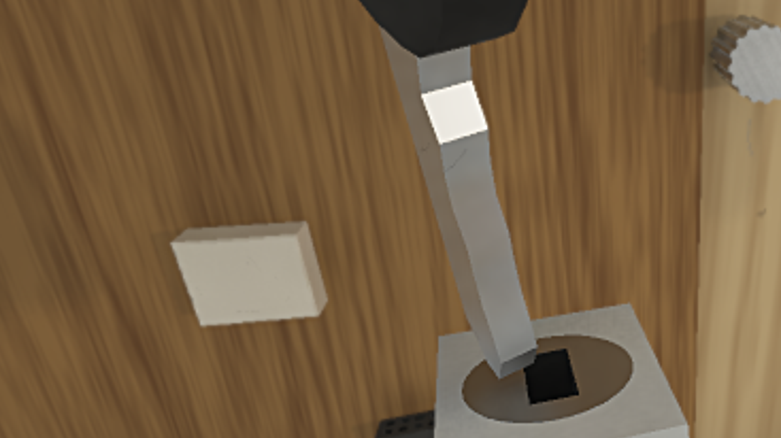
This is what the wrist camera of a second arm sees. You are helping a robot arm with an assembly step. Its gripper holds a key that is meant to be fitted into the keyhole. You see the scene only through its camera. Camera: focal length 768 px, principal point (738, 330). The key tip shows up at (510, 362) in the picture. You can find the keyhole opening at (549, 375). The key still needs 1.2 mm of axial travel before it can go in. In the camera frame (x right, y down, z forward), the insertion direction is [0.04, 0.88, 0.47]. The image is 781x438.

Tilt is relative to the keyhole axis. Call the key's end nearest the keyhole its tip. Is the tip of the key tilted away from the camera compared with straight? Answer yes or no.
yes
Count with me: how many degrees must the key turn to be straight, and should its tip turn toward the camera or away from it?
17 degrees, toward the camera.
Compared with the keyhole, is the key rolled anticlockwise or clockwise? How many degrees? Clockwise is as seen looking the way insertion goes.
anticlockwise, 19°
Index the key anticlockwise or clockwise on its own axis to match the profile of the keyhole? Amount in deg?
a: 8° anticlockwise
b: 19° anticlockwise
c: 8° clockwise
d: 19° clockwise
d
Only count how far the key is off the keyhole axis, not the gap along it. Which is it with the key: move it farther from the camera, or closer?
Move it closer to the camera, 0.9 mm.
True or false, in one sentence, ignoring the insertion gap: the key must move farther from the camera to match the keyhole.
False, it must not move farther from the camera.
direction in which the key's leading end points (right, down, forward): [-0.03, 0.71, 0.70]
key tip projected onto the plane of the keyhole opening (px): (513, 376)
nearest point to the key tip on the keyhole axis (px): (546, 361)
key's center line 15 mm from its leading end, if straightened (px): (469, 165)
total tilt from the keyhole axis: 17°
